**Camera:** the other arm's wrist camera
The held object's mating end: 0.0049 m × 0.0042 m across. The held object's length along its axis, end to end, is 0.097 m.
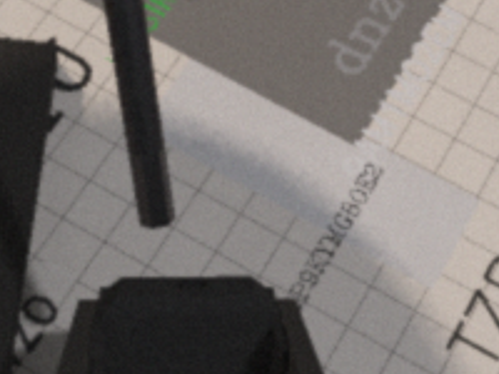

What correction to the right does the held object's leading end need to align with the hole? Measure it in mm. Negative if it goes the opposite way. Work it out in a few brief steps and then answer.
Leading end at [158, 224], hole at [191, 284]
Gap along the axis ≈ 11.6 mm
Pushed straight in, it lands at [159, 307]
Its miss has a component of 33.0 px to the left
Scale that way ≈ 7.1 px/mm
Offset = 33.0 / 7.1 = 4.6 mm
=> 4.6

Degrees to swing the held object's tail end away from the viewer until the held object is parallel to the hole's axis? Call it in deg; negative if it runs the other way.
4

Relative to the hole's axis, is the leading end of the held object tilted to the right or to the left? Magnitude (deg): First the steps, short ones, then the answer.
Leading end at [158, 224]
20 mm back along its center line: [134, 70]
If it were straight, that would be at [156, 67]
The difference has a component of 21.7 px to the left
At about 8.08 px/mm, that's 21.7 / 8.08 = 2.7 mm
Its tail end leans asin(2.7 / 20) = 8° that way, so its leading end points to the right
=> 8 degrees right

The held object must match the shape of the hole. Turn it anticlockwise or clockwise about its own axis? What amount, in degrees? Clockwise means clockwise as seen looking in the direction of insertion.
Hard to tell from this view: somewhere between 18 degrees clockwise and 14 degrees anticlockwise. A closer look or another angle would help.

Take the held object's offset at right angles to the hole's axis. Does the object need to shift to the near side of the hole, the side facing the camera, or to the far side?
far
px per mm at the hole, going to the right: 6.8
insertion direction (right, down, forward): [0.00, 0.94, 0.33]
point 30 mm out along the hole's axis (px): [191, 73]
